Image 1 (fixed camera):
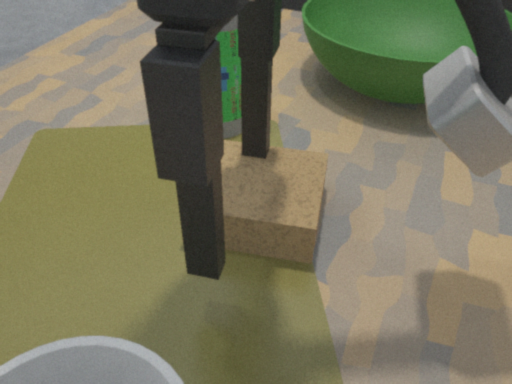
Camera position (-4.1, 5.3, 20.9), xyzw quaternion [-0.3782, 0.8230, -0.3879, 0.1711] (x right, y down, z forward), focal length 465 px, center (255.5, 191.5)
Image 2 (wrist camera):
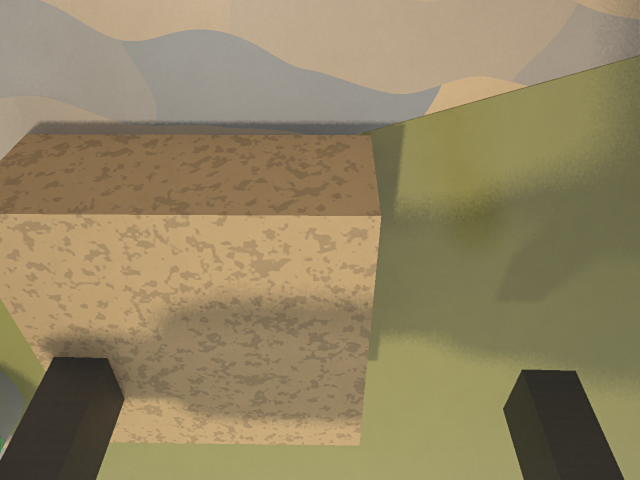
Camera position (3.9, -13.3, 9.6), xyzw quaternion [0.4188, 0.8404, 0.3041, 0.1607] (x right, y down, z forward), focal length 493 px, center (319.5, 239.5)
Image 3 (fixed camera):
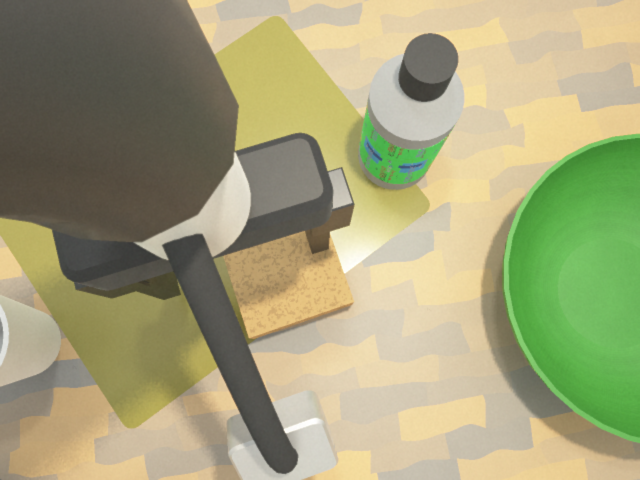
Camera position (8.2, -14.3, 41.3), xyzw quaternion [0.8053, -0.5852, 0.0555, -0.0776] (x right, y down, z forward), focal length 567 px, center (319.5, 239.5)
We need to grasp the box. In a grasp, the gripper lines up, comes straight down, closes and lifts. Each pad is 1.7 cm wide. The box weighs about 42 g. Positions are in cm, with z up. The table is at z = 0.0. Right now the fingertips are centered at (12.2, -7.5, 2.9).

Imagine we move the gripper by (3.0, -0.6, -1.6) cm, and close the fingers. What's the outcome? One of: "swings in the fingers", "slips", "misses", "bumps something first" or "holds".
holds

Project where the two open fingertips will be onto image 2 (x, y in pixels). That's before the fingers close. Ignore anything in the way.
(74, 371) and (398, 379)
